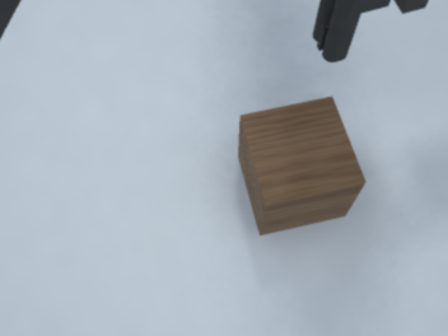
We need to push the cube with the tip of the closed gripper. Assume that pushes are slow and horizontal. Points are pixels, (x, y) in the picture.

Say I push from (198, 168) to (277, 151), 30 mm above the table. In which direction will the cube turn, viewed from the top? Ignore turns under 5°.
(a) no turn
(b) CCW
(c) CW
c
